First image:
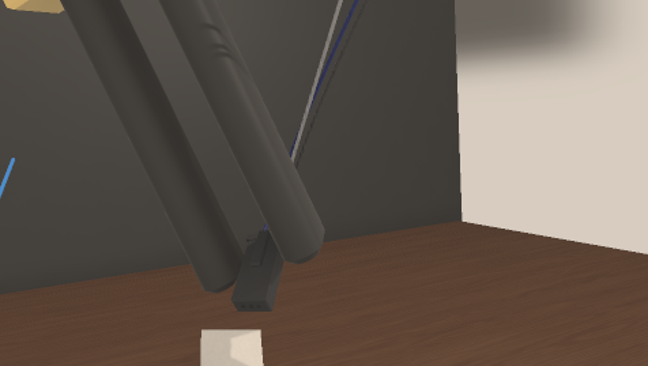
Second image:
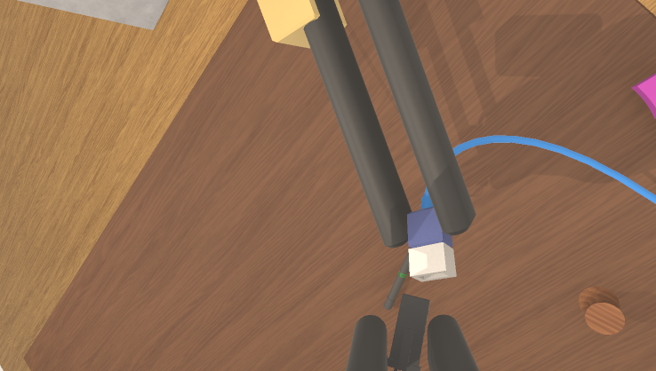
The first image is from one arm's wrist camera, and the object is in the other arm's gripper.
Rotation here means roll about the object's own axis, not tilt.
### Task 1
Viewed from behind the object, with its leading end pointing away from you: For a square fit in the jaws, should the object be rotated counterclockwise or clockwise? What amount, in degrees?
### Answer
7° clockwise
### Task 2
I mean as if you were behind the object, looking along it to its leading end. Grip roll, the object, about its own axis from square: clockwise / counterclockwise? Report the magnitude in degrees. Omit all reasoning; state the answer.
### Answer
7° counterclockwise
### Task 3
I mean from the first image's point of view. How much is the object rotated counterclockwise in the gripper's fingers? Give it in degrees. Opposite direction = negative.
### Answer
-7
